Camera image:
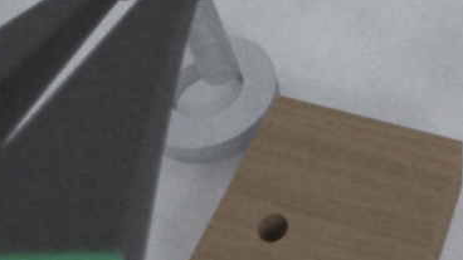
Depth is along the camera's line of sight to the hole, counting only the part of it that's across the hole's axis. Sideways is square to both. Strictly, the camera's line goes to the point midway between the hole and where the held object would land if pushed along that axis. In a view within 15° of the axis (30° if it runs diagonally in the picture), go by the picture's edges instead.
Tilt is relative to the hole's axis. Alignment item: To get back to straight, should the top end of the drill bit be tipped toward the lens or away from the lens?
The top end should be tipped 3° toward the lens.
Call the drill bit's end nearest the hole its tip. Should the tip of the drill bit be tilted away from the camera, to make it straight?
Yes
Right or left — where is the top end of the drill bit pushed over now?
It is pushed over to the left.
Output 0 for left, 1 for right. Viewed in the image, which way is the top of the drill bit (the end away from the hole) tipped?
0
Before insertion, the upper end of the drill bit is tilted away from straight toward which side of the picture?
Left
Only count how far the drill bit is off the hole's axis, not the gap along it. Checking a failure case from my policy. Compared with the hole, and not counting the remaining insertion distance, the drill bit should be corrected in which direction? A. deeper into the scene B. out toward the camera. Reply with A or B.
B
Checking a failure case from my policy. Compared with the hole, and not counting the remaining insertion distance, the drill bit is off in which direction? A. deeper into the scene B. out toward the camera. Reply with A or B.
A
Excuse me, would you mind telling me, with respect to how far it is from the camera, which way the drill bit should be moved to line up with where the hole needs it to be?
Nearer the camera
